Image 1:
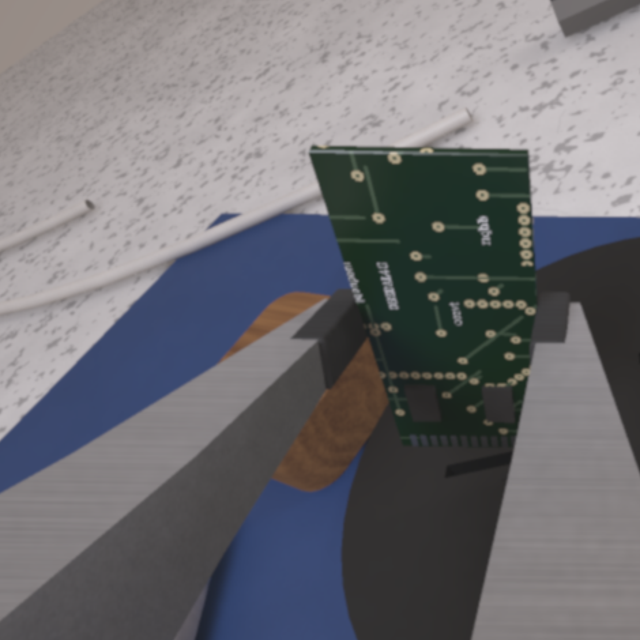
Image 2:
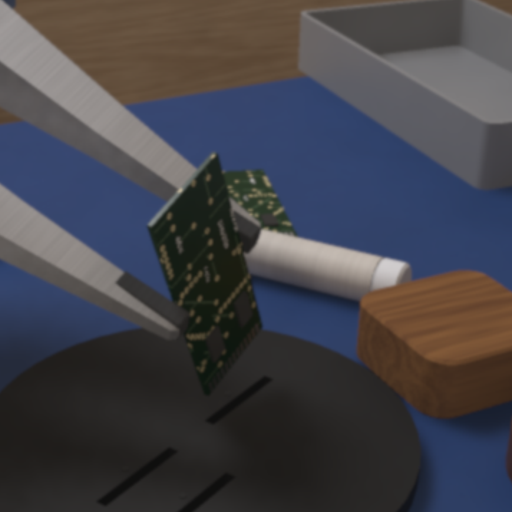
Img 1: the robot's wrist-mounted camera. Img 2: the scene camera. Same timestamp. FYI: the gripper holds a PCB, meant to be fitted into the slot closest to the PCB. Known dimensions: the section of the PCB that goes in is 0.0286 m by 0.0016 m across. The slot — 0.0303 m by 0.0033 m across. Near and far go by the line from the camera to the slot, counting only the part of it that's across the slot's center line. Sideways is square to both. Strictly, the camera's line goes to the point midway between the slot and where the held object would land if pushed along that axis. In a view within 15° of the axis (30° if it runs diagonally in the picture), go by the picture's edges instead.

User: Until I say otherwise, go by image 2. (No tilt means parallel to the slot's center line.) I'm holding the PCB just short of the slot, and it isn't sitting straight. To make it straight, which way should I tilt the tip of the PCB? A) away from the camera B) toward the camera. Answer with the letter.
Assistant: B

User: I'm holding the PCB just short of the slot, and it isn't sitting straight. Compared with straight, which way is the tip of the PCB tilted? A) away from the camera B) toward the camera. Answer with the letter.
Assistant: A

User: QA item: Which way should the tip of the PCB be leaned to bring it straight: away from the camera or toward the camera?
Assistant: The tip should be leaned 19° toward the camera.

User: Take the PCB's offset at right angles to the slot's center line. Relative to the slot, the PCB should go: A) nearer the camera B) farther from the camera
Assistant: A

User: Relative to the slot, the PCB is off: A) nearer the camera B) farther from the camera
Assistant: B

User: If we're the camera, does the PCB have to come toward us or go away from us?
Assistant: toward us

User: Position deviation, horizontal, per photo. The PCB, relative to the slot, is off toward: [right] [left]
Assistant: Left

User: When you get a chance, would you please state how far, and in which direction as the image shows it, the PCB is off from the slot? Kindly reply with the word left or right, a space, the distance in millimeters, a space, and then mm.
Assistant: left 1.9 mm

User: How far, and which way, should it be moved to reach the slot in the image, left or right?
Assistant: 1.9 mm right

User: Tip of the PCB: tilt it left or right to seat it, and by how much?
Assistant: Left by 12°

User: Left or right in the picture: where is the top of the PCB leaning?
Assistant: Left

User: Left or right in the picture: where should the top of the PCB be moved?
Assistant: Right
